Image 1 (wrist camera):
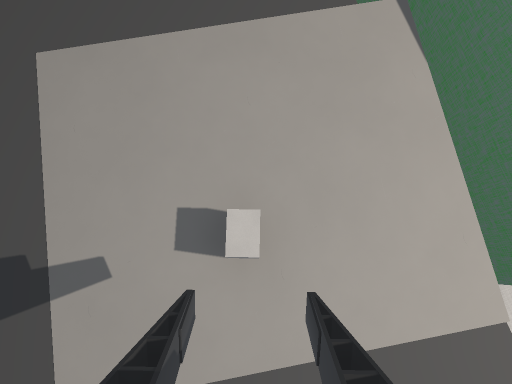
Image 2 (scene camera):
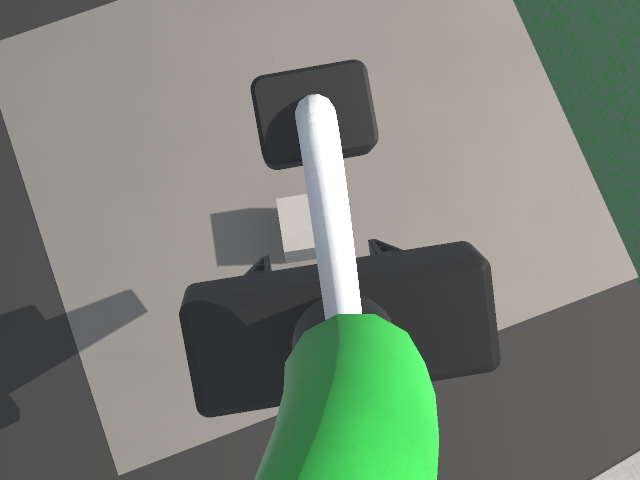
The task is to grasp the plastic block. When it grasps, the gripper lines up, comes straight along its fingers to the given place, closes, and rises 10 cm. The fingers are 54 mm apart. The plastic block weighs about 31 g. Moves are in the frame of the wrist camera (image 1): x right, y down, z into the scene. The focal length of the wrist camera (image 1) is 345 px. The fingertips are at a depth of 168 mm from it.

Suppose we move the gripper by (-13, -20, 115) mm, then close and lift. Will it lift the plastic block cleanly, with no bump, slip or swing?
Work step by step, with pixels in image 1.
Open fingertips: (203, 233) and (269, 235)
Their height above the table: 14 mm
Way in: clear.
The fingers overlap it by 31 mm from their tips.
Width at the pads: 24 mm
Once gripped, the pads press on it head-on.
Weight: about 31 g
Center of mass: (243, 235)
The pads can hold that.
Answer: Yes

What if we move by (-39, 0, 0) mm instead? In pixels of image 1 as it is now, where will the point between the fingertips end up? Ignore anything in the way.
(169, 305)

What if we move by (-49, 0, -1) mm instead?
(149, 305)
